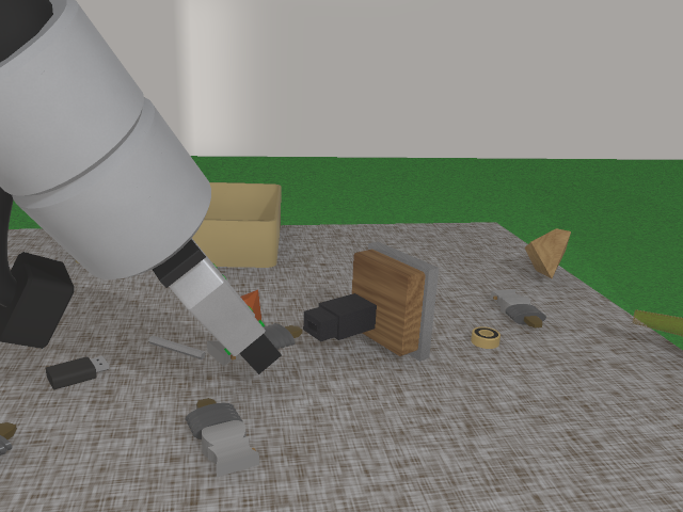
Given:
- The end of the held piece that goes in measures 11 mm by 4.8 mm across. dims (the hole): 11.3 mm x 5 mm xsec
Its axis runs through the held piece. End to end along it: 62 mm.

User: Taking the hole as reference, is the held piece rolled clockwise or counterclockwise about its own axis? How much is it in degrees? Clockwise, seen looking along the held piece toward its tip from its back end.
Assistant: Can't tell exactly from this view: probably between 23° clockwise and 7° counterclockwise. I'd look again from closer, or from another side.
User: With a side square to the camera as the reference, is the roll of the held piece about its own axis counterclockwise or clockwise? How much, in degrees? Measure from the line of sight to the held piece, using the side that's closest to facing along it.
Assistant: Hard to tell from this view: probably between 38° clockwise and 9° clockwise. A closer look or another angle would help.
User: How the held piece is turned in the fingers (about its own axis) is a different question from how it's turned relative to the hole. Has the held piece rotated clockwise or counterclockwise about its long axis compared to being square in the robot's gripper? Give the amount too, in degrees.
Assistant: Can't tell exactly from this view: somewhere between 5° counterclockwise and 34° counterclockwise. A closer look or another angle would help.
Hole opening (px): x=311, y=326
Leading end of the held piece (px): x=299, y=329
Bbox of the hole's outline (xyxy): [306, 320, 316, 333]
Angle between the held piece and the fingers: 54°
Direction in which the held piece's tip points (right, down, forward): [0.80, -0.17, 0.58]
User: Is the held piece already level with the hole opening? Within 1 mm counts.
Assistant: No
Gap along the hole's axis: 9 mm
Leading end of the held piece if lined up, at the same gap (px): x=300, y=329
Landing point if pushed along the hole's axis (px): x=311, y=326
